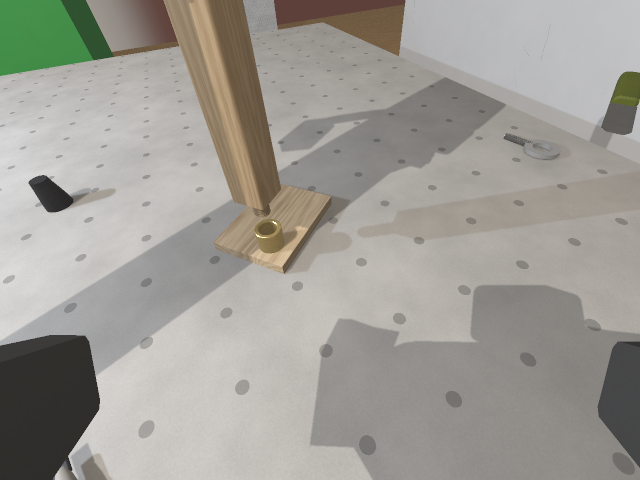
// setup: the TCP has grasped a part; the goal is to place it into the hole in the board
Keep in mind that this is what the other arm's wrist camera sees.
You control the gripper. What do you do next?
Shift the part 0.6 mm right and 4.3 mm toward the camera. Then push it straight in.
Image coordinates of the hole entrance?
(267, 227)
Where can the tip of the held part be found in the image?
(262, 212)
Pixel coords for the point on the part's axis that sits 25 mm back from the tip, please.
(252, 177)
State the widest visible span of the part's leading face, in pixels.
16 px
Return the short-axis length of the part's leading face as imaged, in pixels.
10 px
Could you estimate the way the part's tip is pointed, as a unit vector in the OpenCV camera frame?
[0.06, 0.68, 0.73]
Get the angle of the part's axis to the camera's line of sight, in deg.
50°
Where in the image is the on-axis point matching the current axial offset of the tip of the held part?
(264, 216)
